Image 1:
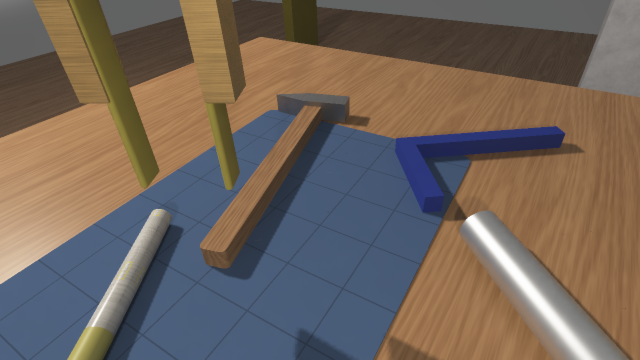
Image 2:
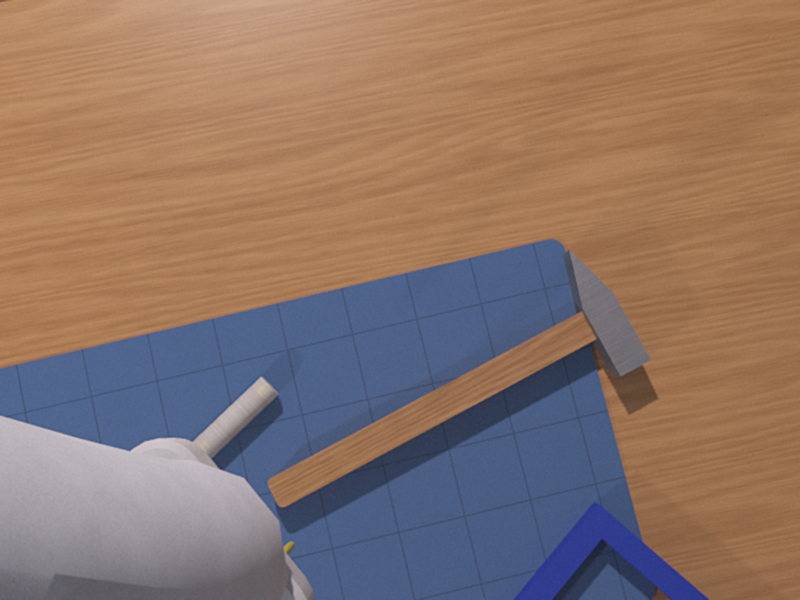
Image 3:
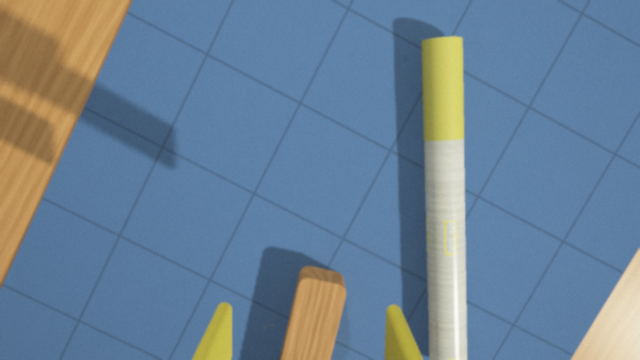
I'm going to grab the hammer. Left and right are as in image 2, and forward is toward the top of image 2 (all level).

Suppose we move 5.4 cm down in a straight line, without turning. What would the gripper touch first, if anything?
Nothing
